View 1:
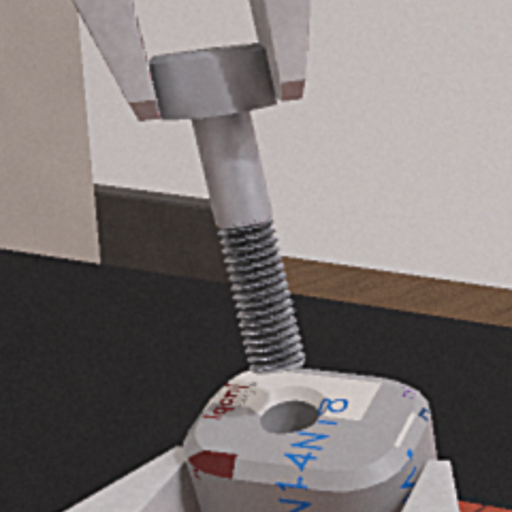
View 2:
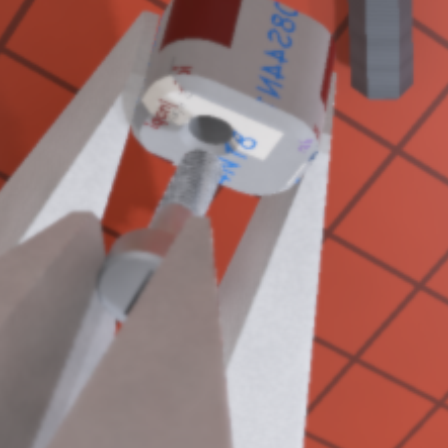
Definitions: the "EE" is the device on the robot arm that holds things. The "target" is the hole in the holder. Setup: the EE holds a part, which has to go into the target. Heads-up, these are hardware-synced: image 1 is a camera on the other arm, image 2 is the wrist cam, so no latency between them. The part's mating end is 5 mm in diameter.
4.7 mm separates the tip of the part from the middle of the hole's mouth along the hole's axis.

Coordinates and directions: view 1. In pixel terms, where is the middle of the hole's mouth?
(287, 409)
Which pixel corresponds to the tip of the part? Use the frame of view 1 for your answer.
(278, 366)
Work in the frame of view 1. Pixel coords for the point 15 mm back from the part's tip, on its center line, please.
(239, 196)
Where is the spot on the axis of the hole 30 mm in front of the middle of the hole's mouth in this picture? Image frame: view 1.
(216, 98)
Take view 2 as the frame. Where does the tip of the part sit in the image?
(202, 166)
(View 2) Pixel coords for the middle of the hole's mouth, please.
(209, 135)
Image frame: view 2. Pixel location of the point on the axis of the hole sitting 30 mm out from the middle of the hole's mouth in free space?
(158, 348)
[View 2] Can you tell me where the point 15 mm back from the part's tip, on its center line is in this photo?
(171, 232)
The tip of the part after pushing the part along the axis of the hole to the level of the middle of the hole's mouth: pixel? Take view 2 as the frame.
(209, 135)
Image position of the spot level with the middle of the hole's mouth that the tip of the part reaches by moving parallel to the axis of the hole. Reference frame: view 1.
(287, 409)
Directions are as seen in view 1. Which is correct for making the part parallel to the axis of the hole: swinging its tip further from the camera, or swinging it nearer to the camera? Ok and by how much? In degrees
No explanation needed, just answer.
21 degrees further
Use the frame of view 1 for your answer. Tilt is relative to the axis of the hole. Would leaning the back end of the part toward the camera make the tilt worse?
No
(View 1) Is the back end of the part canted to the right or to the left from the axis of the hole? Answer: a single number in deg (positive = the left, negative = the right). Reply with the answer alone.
0
